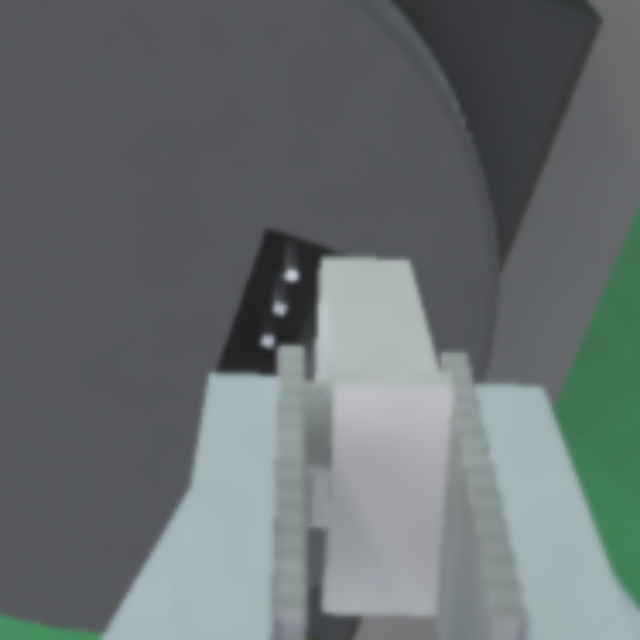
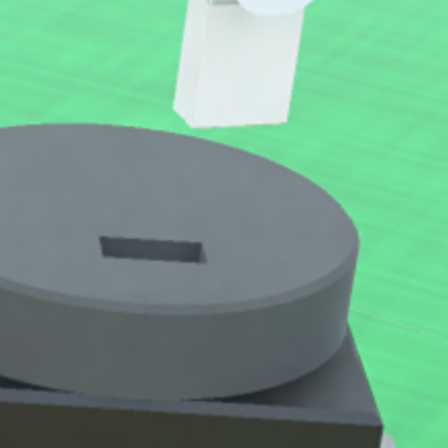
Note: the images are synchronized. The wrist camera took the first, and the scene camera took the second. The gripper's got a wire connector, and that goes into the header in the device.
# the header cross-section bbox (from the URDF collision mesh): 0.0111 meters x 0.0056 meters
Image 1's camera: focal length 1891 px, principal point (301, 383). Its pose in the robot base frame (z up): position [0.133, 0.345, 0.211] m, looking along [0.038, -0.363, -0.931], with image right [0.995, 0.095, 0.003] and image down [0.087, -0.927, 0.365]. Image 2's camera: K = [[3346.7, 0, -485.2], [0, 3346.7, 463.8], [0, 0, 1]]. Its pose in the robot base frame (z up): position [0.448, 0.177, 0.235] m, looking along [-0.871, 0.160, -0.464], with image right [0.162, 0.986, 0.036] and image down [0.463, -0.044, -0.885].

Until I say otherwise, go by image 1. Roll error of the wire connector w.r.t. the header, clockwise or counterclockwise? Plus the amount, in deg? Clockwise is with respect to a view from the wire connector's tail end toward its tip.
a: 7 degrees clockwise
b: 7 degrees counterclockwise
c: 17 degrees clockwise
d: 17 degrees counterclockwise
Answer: d

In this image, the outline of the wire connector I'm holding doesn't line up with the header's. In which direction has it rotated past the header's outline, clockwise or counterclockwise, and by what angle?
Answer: Counterclockwise, 17°.

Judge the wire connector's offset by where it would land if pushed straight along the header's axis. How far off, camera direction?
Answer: 4 mm too close to the camera.

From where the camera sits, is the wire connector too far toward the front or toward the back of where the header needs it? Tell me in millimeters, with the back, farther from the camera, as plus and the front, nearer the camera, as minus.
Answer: -4 mm
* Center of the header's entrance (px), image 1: (279, 316)
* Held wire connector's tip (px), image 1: (359, 343)
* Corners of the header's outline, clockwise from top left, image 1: (266, 227), (347, 253), (292, 401), (213, 376)
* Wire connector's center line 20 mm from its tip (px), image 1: (385, 490)
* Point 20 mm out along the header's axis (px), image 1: (277, 432)
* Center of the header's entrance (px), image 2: (152, 249)
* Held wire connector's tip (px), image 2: (229, 118)
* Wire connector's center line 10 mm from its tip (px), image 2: (242, 28)
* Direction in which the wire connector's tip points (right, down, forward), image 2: [-0.03, 0.87, 0.49]
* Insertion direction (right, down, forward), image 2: [-0.04, 0.89, 0.46]
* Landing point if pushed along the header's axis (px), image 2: (208, 265)
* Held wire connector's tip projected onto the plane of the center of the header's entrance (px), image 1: (351, 255)

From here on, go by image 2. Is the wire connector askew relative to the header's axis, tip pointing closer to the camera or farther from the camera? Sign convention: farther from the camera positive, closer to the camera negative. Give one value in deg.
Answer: 2
